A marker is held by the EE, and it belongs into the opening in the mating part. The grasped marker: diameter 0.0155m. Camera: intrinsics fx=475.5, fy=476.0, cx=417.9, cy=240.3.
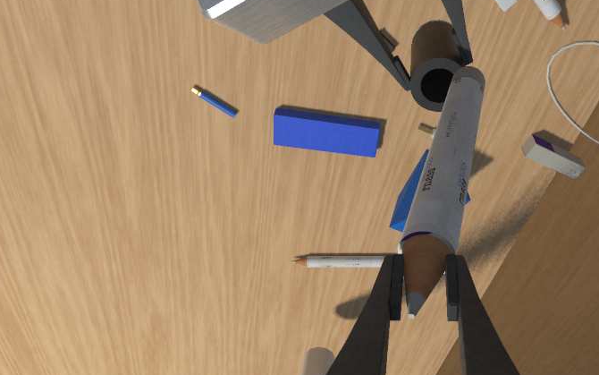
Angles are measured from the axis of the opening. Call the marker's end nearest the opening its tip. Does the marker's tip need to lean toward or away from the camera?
It needs to lean toward the camera.

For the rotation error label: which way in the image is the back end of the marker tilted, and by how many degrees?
Left, 9°

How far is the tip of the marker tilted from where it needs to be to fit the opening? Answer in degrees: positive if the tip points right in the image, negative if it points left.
+9°

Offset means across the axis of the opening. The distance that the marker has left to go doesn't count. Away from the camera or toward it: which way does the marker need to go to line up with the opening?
away

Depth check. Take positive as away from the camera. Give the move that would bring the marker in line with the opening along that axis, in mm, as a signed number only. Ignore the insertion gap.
+8

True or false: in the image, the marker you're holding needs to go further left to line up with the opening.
True
